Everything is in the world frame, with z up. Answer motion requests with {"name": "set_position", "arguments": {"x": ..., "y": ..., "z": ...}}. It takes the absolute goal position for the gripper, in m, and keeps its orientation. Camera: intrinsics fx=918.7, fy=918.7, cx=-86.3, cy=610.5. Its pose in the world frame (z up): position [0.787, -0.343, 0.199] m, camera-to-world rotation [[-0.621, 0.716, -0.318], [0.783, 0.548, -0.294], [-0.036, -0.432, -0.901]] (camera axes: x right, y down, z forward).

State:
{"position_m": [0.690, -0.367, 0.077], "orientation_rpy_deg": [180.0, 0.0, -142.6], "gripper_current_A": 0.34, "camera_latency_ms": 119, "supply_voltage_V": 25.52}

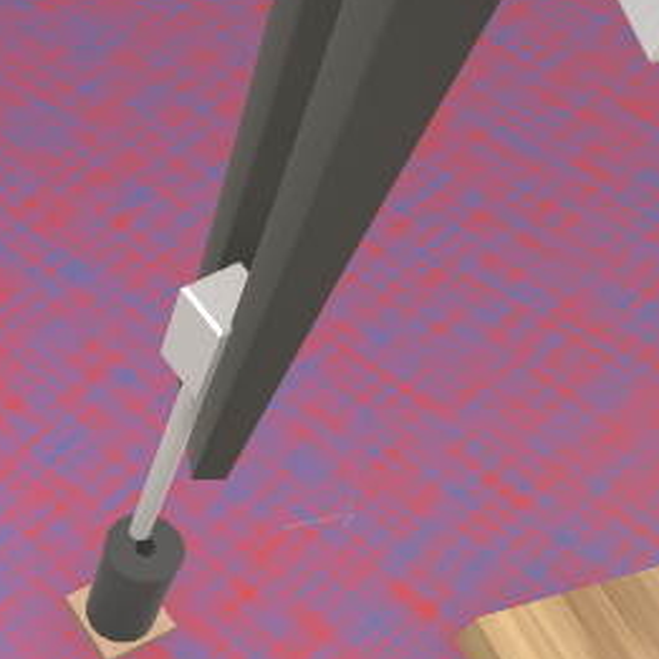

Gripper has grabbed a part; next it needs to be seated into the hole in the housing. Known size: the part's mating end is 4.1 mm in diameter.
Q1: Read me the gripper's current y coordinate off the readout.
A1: -0.367 m
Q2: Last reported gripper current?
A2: 0.34 A
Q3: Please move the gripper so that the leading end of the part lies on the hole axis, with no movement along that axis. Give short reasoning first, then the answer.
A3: Now at [0.690, -0.367, 0.077]
Move by [0.001, 0.002, 0.000]
x: 0.690 + 0.001 = 0.691
y: -0.367 + 0.002 = -0.365
z: 0.077 + 0.000 = 0.077
Answer: {"name": "set_position", "arguments": {"x": 0.691, "y": -0.365, "z": 0.077}}
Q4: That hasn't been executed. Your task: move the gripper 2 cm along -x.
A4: {"name": "set_position", "arguments": {"x": 0.670, "y": -0.367, "z": 0.077}}
